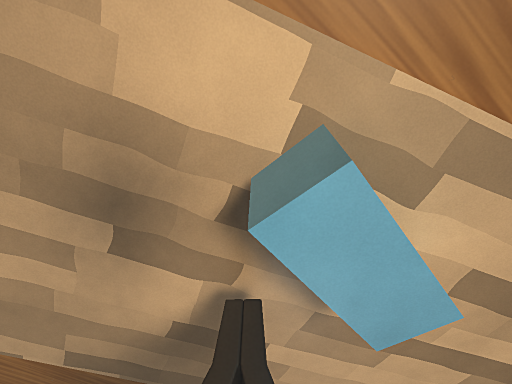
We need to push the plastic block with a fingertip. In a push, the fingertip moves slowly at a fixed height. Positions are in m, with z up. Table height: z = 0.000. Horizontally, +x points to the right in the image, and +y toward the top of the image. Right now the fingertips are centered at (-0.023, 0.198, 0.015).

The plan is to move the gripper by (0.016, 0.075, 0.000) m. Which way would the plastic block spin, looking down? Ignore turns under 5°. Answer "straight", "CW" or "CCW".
CW
